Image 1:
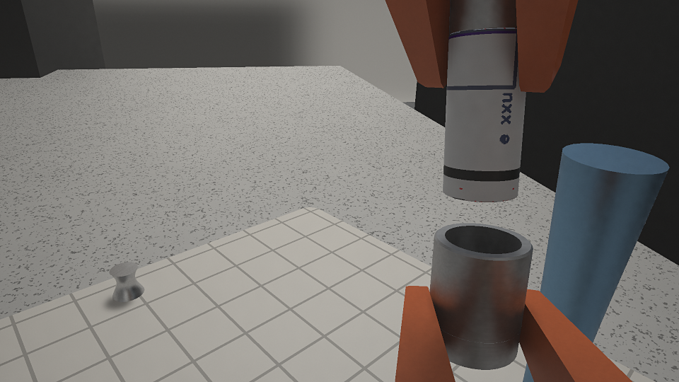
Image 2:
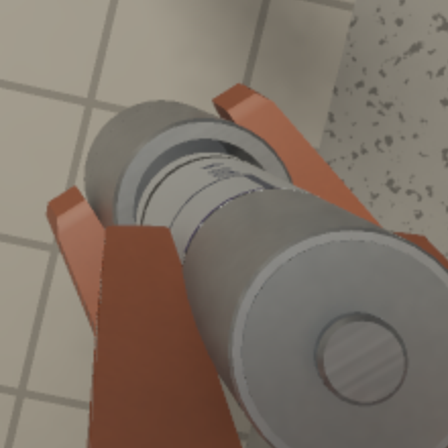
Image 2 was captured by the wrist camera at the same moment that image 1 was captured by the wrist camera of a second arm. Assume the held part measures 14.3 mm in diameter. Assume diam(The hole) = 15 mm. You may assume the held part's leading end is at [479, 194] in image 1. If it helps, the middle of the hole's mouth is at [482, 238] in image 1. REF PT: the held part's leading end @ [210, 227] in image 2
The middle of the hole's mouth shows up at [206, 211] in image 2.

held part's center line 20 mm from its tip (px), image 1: [485, 92]
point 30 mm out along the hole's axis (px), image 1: [500, 87]
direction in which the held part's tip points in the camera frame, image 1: [0.01, 0.98, 0.22]
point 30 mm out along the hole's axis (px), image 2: [290, 274]
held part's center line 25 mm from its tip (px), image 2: [264, 274]
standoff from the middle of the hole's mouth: 9.1 mm
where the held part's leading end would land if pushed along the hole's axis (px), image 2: [190, 211]
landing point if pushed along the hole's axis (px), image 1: [474, 236]
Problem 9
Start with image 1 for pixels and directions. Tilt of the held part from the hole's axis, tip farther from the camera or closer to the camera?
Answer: closer
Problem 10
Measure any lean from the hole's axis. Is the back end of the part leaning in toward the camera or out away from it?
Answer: away
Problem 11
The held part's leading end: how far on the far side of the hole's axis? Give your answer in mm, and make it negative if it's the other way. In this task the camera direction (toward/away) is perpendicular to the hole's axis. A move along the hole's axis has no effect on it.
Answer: 0.4
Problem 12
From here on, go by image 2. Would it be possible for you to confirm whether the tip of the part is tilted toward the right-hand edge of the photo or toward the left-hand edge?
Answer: It is tilted toward the right-hand edge.
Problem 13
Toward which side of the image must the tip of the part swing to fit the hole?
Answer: Left
